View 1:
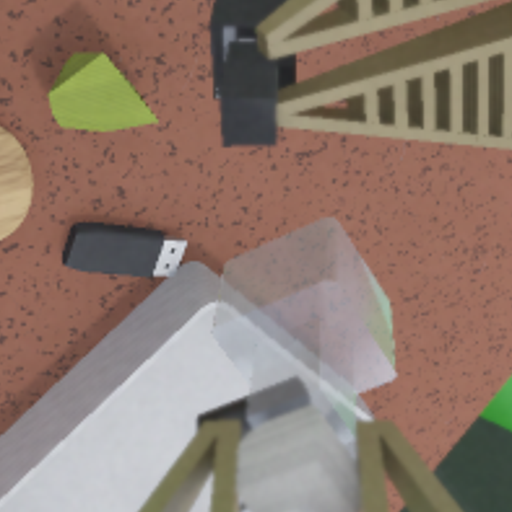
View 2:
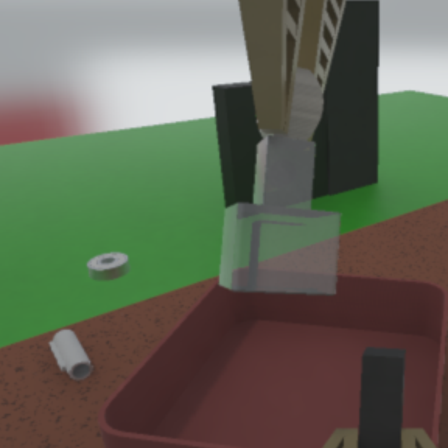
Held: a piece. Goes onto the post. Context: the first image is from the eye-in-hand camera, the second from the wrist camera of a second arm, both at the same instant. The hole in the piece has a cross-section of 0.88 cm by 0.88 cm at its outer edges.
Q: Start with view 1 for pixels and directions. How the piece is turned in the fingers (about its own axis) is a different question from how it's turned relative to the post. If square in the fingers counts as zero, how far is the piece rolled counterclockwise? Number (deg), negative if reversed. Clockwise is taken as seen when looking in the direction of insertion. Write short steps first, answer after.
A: Across its leading end, its midline runs from (253, 307) to (364, 260)
Square in the fingers, that would run from (244, 283) to (371, 285)
So it's rolled about 29° counterclockwise
=> 29
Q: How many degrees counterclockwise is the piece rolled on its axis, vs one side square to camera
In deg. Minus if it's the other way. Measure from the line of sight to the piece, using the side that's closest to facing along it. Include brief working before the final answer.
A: Across its leading end, its midline runs from (253, 307) to (364, 260)
Square to the camera, that would run from (244, 281) to (371, 288)
So it's rolled about 31° counterclockwise
=> 31
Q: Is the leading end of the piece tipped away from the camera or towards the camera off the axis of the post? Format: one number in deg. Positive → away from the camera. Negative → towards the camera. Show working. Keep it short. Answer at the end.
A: If it were straight, the piece would be seen about 38° from end-on
It's seen about 37° from end-on
Its back end leans 38 - 37 = 1° towards the camera, so its leading end points away from the camera
=> 1
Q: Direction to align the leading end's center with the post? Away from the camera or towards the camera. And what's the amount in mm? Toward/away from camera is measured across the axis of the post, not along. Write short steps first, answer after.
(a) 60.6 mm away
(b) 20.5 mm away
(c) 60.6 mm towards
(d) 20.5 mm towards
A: View 1: leading end at (307, 284), post at (248, 122)
View 2: leading end at (274, 289), post at (384, 352)
Let g be the gap along the axis, d the offset away from view 1's camera, and s the offset to the right in view 1
s ≈ 9.3 mm
In view 1 it looks 23.1 mm out along the axis: 0.47 g + 0.88 d - 0.07 s = 23.1
In view 2 it looks 10.5 mm out along the axis: 0.98 g + 0.02 d - 0.2 s = 10.5
Solving: g = 12.2 mm, d = 20.5 mm
=> d
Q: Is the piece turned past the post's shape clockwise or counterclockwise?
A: counterclockwise
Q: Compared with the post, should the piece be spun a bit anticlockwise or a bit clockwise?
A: clockwise
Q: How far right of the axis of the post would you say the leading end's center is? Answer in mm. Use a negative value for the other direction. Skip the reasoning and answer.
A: 9.3
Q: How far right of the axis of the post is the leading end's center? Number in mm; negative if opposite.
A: 9.3
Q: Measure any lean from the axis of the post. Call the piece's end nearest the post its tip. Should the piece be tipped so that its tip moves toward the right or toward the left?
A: Its tip should move toward the left.
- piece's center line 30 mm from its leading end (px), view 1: (300, 440)
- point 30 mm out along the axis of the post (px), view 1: (238, 239)
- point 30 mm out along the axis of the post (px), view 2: (391, 203)
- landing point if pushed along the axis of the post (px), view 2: (271, 354)
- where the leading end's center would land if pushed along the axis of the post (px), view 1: (306, 236)
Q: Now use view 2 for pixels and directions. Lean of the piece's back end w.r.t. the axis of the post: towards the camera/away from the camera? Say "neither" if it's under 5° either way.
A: neither
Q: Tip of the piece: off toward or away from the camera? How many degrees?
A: Toward, 3°
